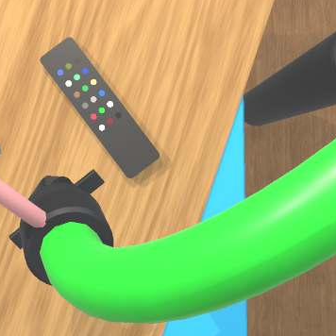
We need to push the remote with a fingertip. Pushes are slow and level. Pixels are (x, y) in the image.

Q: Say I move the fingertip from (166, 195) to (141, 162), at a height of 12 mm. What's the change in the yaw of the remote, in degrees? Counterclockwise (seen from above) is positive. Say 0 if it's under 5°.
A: 0

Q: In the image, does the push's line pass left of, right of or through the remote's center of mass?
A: Through it
